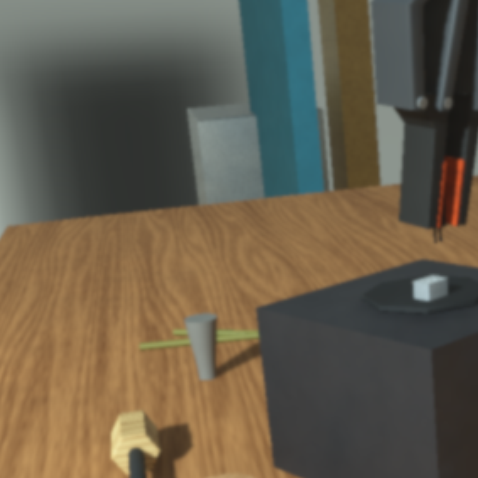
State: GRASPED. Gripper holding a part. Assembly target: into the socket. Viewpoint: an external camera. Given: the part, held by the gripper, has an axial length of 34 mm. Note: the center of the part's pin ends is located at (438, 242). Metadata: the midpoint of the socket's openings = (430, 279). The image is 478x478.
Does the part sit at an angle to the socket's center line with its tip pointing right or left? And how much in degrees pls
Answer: Unclear from this view: probably between 23.0° left and 9.0° right. A closer look or another angle would help.

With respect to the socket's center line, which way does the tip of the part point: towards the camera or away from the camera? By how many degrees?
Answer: Unclear from this view: somewhere between 20.0° towards and 17.0° away. A closer look or another angle would help.

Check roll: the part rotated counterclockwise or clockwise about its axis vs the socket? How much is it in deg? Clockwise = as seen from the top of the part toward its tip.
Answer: Unclear from this view: somewhere between 44.0° clockwise and 28.0° counterclockwise. I'd look again from closer, or from another side.

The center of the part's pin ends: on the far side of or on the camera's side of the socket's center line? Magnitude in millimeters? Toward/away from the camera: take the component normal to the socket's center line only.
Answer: Hard to tell from this view: probably between 1.0 mm to the camera's side and 12.0 mm to the far side. I'd look again from closer, or from another side.

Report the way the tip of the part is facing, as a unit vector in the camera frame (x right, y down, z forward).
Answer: [0.09, 0.96, 0.28]

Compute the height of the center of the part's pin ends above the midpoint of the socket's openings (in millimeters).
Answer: 15.3

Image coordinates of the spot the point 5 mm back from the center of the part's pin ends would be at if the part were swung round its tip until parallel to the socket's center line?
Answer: (437, 231)
